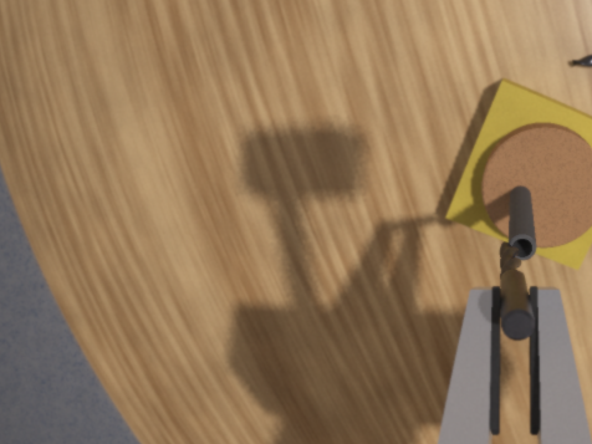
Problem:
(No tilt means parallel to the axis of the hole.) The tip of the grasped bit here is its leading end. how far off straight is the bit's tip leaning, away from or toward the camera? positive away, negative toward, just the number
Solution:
+10.9°
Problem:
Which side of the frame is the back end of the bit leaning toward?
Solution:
Right
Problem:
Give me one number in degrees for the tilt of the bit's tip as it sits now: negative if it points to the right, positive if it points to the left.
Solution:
+2.0°
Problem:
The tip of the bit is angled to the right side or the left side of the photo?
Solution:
It is angled to the left side.
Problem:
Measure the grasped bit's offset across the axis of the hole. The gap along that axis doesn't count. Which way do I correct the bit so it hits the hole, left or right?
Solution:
right
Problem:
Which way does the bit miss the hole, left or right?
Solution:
left
